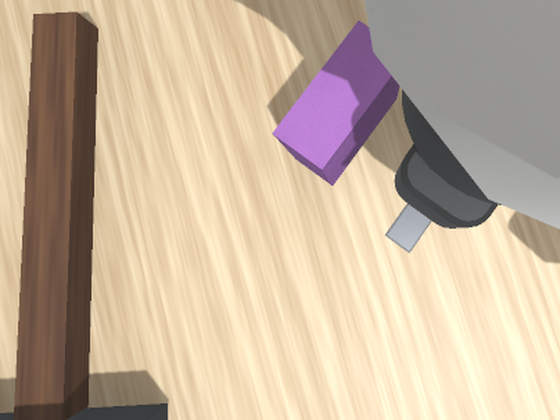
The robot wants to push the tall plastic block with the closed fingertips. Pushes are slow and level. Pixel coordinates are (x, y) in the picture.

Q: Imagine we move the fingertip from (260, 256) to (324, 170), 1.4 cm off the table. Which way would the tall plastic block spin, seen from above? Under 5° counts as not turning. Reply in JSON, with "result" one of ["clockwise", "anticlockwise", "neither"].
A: {"result": "neither"}
